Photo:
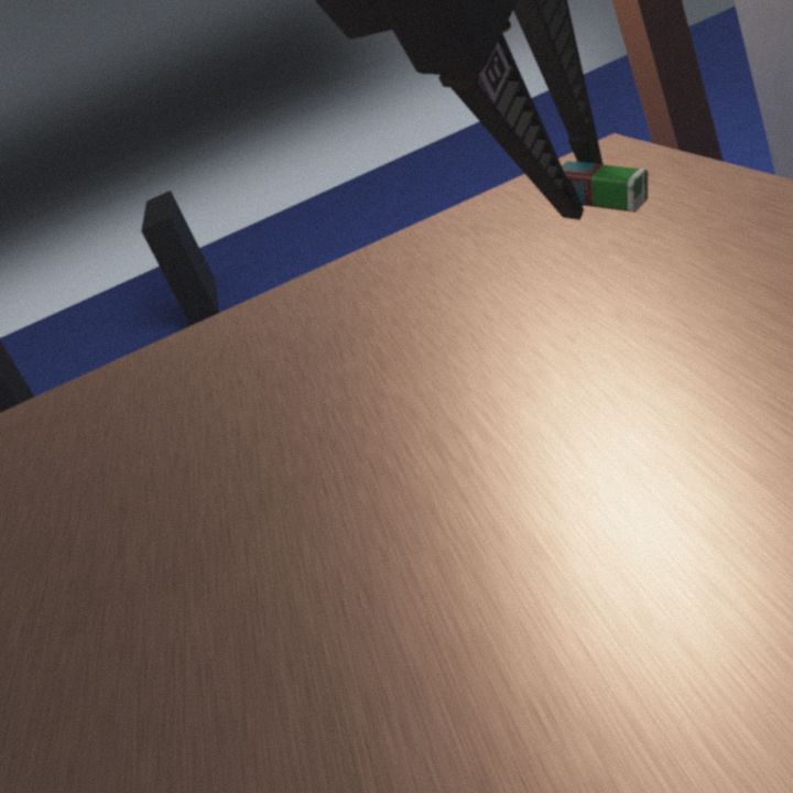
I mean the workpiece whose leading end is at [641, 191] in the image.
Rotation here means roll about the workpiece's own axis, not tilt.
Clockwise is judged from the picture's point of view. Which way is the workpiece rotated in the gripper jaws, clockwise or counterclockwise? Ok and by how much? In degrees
30° clockwise
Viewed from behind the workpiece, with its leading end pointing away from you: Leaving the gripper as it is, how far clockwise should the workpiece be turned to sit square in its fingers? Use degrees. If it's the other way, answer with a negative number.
30
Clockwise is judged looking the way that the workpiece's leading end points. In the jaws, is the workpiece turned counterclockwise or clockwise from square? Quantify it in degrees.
30° counterclockwise
